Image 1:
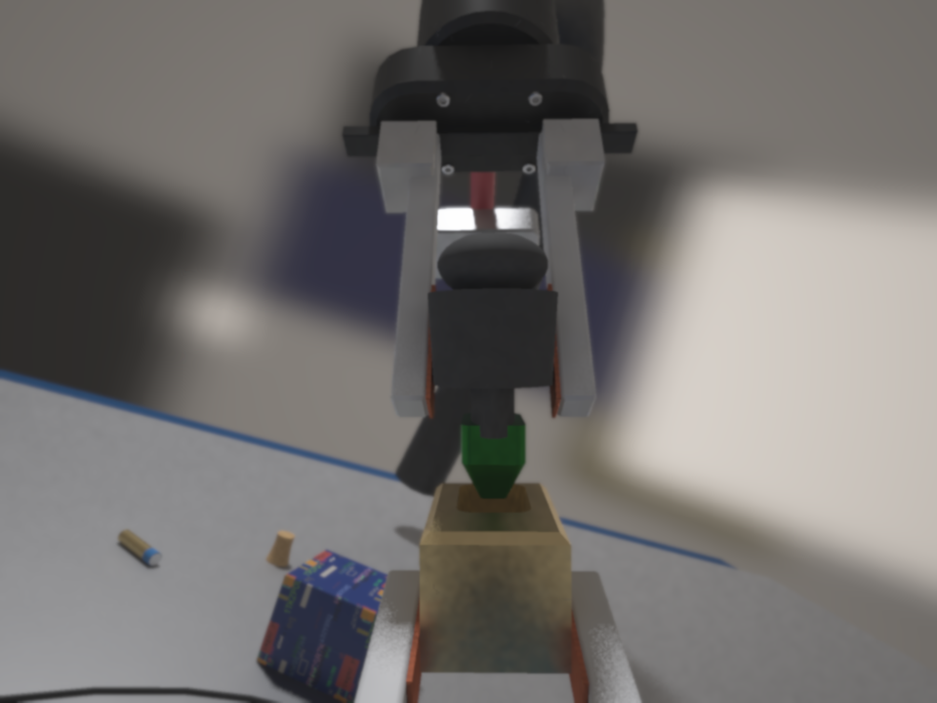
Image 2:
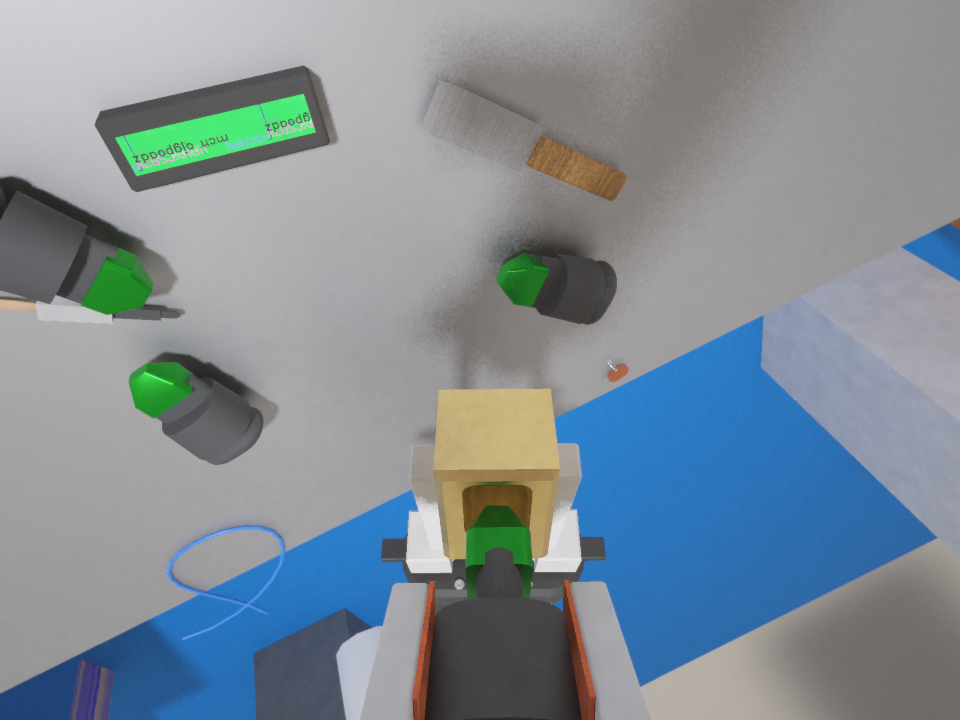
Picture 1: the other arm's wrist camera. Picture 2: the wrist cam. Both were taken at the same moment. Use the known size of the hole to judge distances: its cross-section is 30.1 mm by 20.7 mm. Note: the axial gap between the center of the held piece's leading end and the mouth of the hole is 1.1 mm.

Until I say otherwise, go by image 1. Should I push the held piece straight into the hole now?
Yes. It's lined up and straight, so slide it straight in.
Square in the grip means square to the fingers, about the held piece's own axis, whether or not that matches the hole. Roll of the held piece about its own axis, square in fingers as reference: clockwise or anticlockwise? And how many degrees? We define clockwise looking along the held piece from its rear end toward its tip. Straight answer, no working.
0°
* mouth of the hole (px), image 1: [493, 497]
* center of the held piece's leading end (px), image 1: [493, 493]
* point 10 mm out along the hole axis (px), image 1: [492, 463]
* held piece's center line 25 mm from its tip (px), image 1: [492, 408]
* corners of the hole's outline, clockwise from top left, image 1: [459, 484], [524, 484], [532, 512], [455, 512]
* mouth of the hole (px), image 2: [497, 512]
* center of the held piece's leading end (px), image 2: [497, 515]
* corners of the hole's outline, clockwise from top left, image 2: [461, 485], [533, 484], [528, 536], [464, 536]
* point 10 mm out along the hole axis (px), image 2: [497, 542]
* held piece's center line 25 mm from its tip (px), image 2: [499, 597]
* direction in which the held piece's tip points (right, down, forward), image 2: [0.00, -0.71, 0.71]
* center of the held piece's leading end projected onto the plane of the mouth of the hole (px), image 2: [497, 512]
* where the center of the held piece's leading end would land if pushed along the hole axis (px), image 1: [493, 497]
